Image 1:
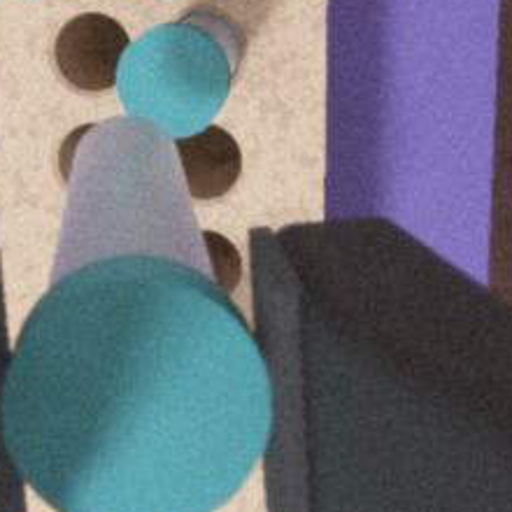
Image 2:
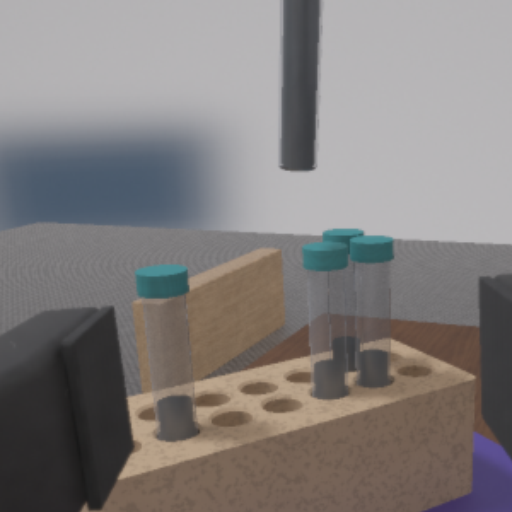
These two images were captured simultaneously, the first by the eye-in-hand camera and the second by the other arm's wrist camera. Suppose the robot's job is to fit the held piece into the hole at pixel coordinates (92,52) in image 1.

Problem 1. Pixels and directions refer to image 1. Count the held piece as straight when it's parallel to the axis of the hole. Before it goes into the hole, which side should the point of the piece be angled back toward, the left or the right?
It should be angled back toward the right.
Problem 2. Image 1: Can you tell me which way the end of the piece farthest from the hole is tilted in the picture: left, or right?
Right
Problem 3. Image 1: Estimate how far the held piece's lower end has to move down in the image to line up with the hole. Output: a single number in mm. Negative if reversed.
-9
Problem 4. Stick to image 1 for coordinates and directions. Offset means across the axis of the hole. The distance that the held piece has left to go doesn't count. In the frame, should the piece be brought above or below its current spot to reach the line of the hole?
Above
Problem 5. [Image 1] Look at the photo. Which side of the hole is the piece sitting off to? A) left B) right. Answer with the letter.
B
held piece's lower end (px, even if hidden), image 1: (126, 167)
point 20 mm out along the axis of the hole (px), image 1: (75, 60)
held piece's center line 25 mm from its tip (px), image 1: (128, 197)
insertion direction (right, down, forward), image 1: [0.07, -0.24, 0.97]
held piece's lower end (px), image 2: (297, 167)
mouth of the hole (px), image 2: (304, 375)
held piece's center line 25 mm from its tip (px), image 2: (299, 97)
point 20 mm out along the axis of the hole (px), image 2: (302, 331)
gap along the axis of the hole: 89 mm
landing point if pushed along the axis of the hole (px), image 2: (307, 393)
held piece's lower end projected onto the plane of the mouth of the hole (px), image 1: (185, 97)
